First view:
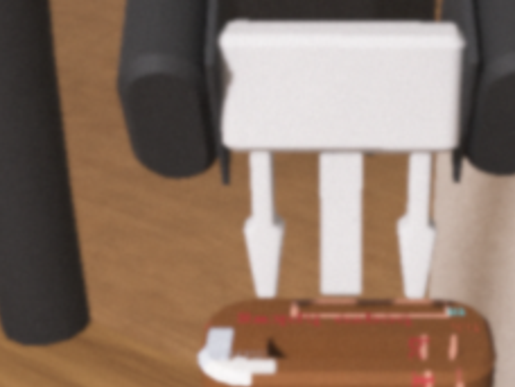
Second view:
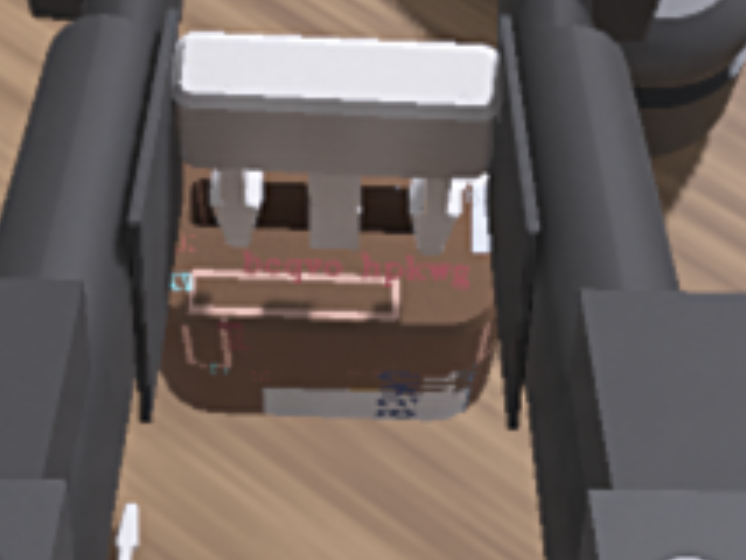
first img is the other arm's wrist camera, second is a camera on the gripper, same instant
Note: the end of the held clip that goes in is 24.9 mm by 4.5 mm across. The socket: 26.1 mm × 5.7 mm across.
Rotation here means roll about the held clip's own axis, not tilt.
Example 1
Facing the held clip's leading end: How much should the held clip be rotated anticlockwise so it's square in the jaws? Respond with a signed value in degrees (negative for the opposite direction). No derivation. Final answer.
-1.7
